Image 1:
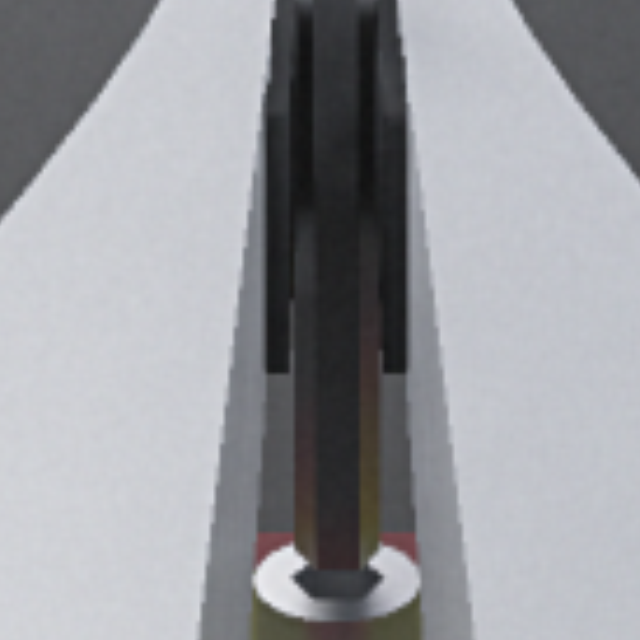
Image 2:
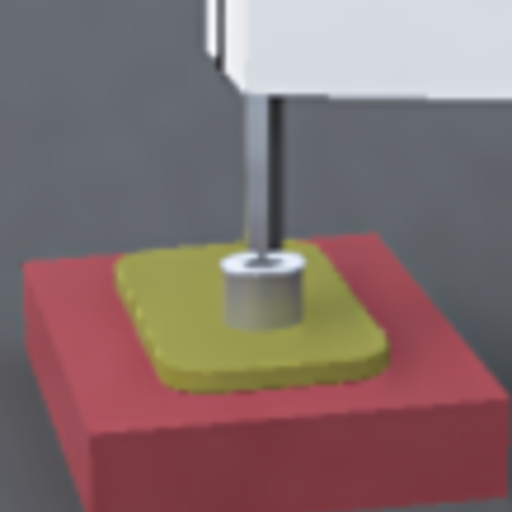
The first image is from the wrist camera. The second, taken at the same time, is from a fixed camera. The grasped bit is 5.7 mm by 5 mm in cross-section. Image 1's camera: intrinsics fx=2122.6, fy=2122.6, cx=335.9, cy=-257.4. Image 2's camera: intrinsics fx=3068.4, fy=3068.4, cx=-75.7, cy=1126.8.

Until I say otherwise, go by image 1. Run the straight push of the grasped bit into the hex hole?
Yes. It's lined up and straight, so guide it straight in.
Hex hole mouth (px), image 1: (337, 578)
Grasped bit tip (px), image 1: (337, 556)
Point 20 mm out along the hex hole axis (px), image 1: (337, 292)
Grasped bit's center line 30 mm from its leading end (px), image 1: (336, 122)
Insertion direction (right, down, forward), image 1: [0.00, 0.99, 0.12]
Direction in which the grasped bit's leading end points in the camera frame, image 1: [0.00, 0.99, 0.12]
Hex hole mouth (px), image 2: (263, 262)
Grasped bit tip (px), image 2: (264, 250)
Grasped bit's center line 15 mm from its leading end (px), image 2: (263, 138)
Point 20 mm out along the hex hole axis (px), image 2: (261, 113)
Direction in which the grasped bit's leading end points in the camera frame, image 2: [0.06, 0.86, 0.50]
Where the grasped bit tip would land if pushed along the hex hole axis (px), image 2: (264, 262)
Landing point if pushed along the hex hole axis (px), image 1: (337, 579)
